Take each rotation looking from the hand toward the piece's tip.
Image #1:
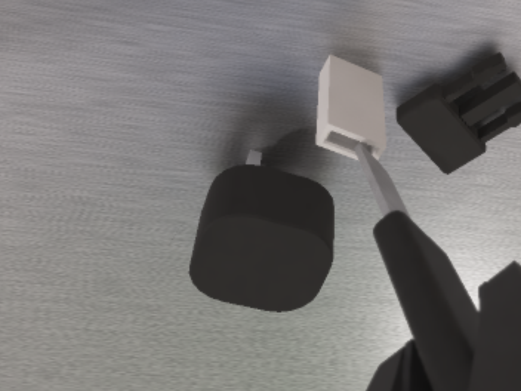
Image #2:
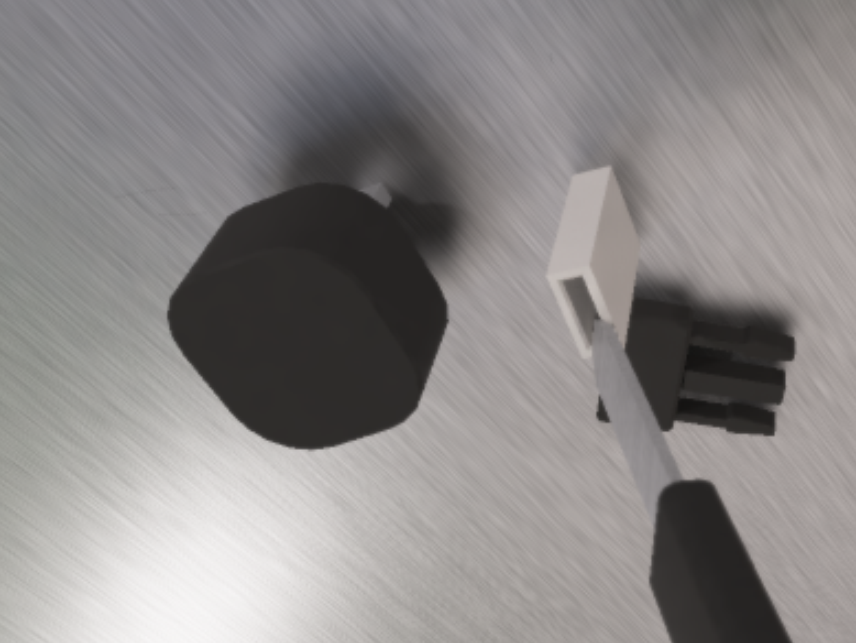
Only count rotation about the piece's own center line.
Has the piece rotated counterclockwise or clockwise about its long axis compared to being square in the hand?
Clockwise
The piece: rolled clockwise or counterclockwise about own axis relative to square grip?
Clockwise
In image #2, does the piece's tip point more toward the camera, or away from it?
Away
